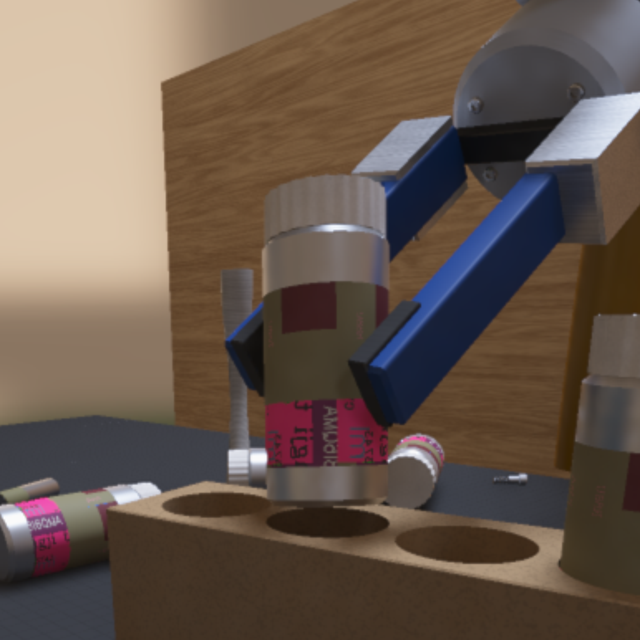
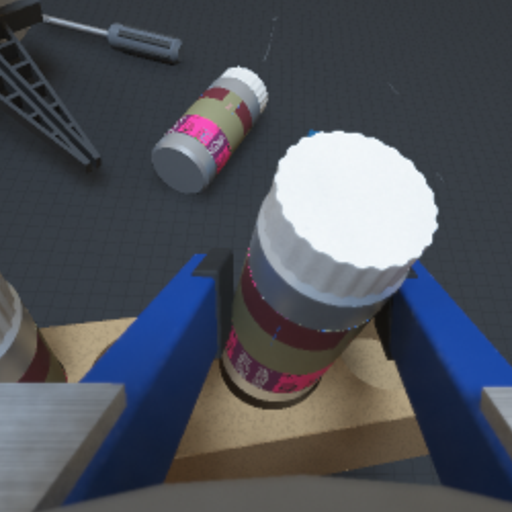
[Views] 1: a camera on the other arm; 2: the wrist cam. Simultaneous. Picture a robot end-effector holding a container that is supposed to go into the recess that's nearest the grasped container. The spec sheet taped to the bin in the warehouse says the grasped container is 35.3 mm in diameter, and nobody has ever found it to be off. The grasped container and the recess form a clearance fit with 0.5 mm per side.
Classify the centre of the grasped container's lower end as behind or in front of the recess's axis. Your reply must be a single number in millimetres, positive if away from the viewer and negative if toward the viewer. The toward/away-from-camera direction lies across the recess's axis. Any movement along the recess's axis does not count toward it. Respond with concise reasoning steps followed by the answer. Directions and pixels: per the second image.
The second image: lower end at x=273, y=351, recess at x=272, y=359
The first image: lower end at x=326, y=504, recess at x=327, y=521
Let g be the gap along the axis, d the offset away from the second image's camera, and s the offset to the right in the second image
s ≈ 0.0 mm
In the second image it looks 2.7 mm out along the axis: 0.45 g + 0.89 d = 2.7
In the first image it looks 5.1 mm out along the axis: 0.97 g - 0.17 d + 0.18 s = 5.1
Solving: g = 5.3 mm, d = 0.3 mm
Answer: 0.3

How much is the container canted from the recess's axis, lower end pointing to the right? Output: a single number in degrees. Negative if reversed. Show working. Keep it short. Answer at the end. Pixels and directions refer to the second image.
Lower end at x=273, y=351
50 mm back along its center line: x=311, y=281
If it were straight, that would be at x=285, y=260
The difference has a component of 28.9 px to the right
At about 3.89 px/mm, that's 28.9 / 3.89 = 7.4 mm
Its top leans asin(7.4 / 50) = 9° that way, so its lower end points to the left
Answer: -9

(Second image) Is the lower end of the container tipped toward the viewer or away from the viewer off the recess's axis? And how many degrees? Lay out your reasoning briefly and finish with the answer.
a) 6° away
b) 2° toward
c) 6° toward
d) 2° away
Lower end at x=273, y=351
50 mm back along its center line: x=311, y=281
If it were straight, that would be at x=285, y=260
The difference has a component of 15.5 px toward the viewer
At about 3.1 px/mm, that's 15.5 / 3.1 = 5.0 mm
Its top leans asin(5.0 / 50) = 6° that way, so its lower end points away from the viewer
Answer: a
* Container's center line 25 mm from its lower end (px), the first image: x=326, y=418
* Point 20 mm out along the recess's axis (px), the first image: x=328, y=454
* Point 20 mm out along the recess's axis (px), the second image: x=276, y=329
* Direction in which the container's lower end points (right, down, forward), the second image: [-0.25, 0.50, 0.83]
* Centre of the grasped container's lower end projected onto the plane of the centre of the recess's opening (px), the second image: x=272, y=358
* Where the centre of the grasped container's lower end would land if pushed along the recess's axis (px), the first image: x=326, y=521
